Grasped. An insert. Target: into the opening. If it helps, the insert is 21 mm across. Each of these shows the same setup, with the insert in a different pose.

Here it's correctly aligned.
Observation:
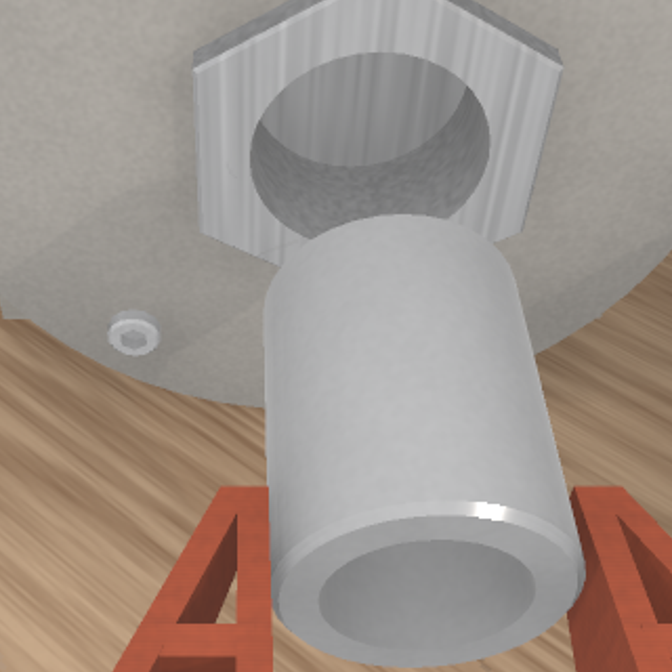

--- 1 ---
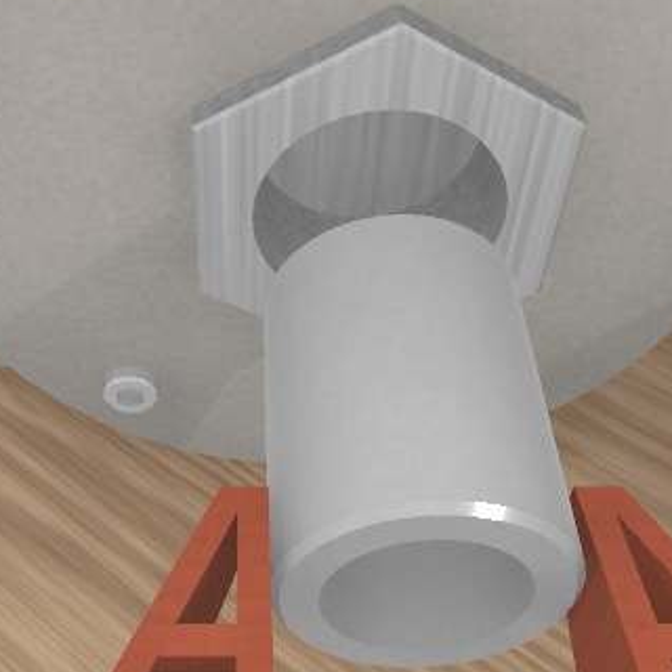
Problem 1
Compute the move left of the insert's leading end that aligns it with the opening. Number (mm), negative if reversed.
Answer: -0.2
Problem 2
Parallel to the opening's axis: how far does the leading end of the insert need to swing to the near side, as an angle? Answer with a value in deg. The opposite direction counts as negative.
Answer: 0
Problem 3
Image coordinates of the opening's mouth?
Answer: [378, 217]
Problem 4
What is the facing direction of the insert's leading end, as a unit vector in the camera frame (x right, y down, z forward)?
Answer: [0.01, -0.74, 0.67]

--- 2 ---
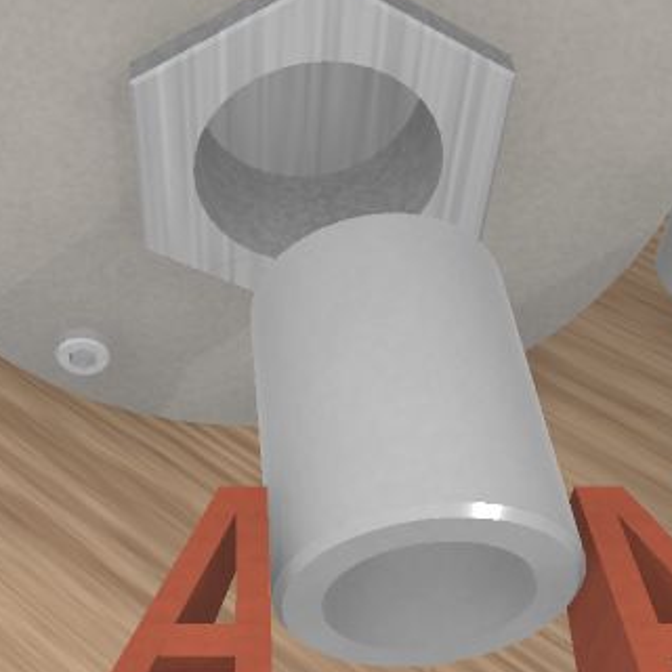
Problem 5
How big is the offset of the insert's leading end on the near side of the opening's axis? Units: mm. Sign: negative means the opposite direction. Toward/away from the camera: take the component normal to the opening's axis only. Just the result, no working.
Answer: -2.1
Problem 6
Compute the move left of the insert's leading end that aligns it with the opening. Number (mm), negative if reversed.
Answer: 3.5
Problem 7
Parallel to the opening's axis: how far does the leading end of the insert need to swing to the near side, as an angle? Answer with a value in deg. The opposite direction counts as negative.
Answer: -1
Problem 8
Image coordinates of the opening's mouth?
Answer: [317, 170]
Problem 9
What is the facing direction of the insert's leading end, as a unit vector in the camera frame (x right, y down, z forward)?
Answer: [-0.04, -0.75, 0.66]

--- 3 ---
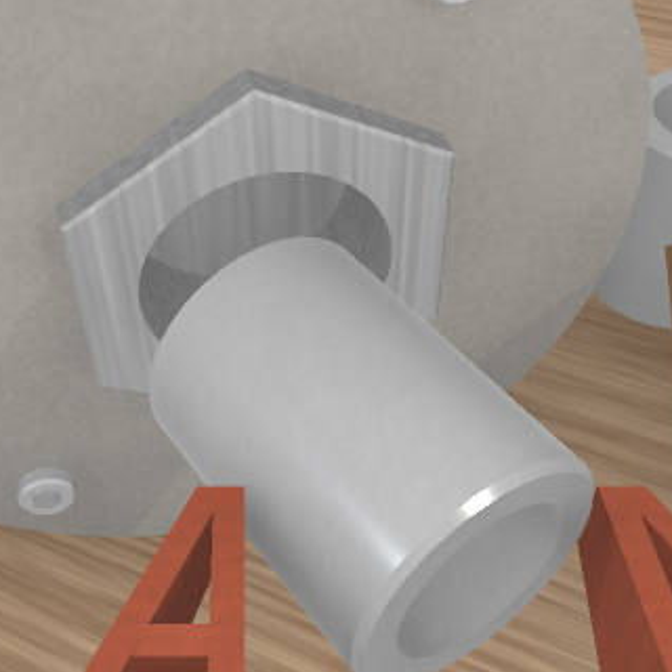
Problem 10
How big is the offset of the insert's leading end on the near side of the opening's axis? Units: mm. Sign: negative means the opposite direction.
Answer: 1.8
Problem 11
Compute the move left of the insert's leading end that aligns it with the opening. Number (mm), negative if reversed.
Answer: -2.4
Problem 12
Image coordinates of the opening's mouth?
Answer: [267, 278]
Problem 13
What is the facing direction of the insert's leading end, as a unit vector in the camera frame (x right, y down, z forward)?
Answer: [-0.53, -0.60, 0.60]

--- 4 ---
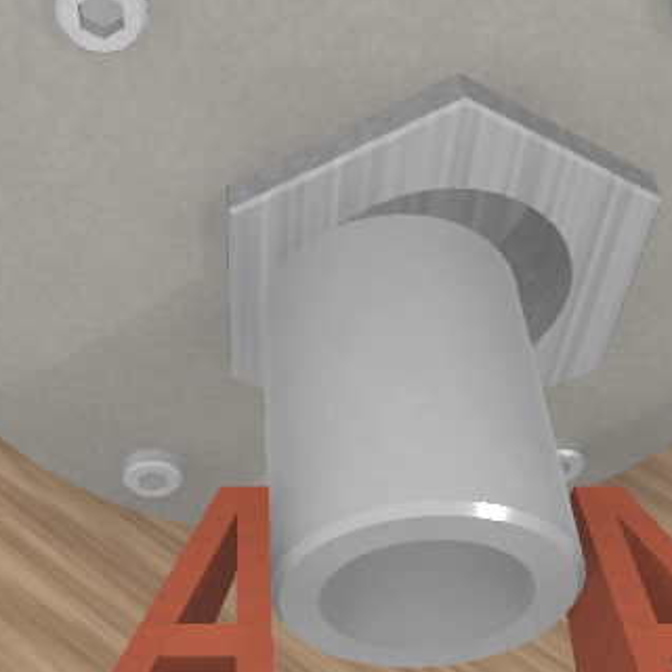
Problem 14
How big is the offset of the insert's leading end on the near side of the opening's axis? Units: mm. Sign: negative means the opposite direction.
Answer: -0.1
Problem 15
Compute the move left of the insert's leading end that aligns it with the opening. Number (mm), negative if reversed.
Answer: -3.6
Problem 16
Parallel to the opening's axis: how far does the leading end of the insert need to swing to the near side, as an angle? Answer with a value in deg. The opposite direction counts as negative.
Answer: 1
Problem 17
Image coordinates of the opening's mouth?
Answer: [430, 298]
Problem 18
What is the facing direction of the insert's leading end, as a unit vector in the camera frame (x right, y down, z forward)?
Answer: [0.01, -0.74, 0.67]

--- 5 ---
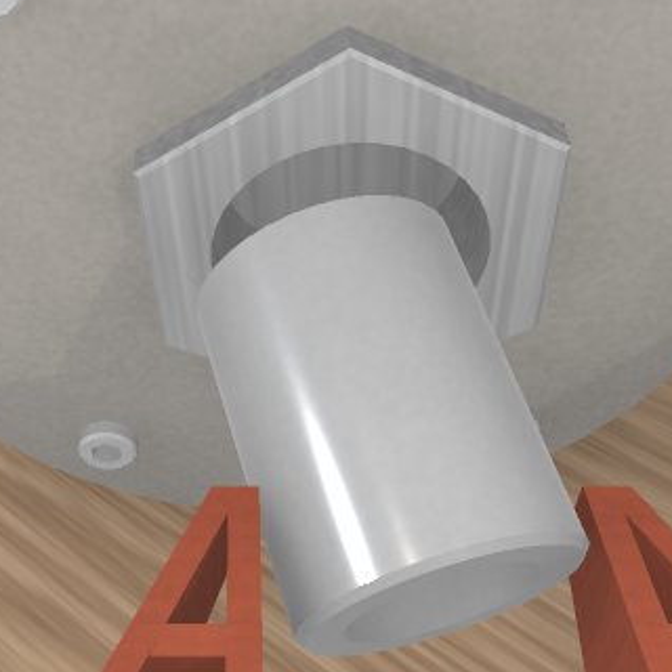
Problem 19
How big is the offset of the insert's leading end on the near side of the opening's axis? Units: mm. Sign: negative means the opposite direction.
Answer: 1.5
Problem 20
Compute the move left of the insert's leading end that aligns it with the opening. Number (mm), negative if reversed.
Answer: -2.3
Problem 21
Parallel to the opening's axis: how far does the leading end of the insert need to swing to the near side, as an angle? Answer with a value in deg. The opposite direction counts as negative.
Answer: -16
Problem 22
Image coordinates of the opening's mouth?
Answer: [349, 257]
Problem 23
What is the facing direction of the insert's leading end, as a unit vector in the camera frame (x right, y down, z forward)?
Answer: [-0.26, -0.85, 0.46]
